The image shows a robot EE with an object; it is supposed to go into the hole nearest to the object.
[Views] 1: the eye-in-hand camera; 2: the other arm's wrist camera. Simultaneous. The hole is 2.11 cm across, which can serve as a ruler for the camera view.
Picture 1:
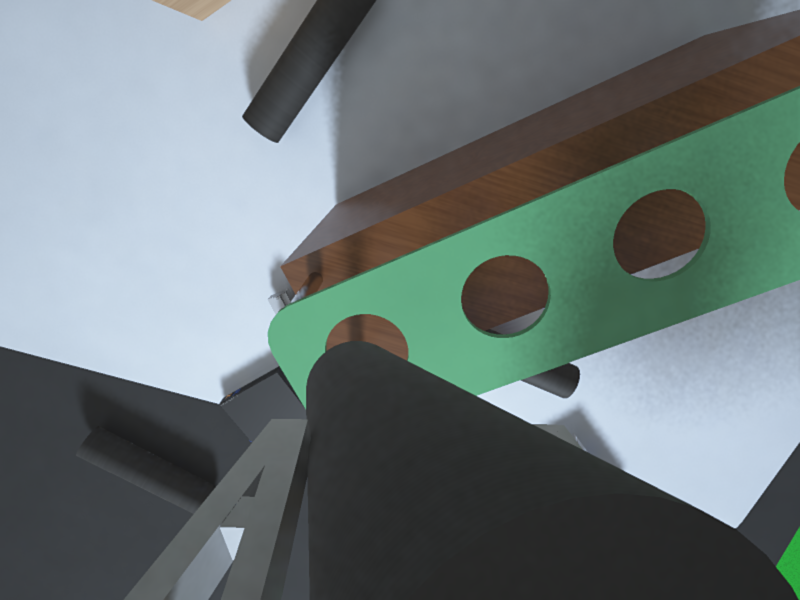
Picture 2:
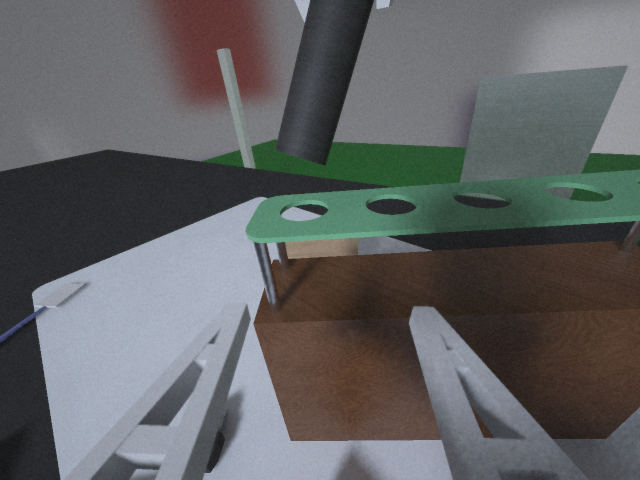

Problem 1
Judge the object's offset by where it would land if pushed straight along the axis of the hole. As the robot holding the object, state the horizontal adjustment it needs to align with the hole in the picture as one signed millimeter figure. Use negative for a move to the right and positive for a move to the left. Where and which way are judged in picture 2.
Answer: +1.2 mm

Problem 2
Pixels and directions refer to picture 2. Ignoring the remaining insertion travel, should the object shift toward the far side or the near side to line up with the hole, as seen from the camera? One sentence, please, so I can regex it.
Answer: It should shift toward the near side.

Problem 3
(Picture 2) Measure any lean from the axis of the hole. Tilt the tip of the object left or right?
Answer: Right

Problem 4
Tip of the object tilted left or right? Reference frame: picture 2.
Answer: Left

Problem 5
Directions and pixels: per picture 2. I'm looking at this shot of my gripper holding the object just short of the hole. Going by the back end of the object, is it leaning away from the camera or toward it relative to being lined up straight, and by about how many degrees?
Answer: Away from the camera, 12°

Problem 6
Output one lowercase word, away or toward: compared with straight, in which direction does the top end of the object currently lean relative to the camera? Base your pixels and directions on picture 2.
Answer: away
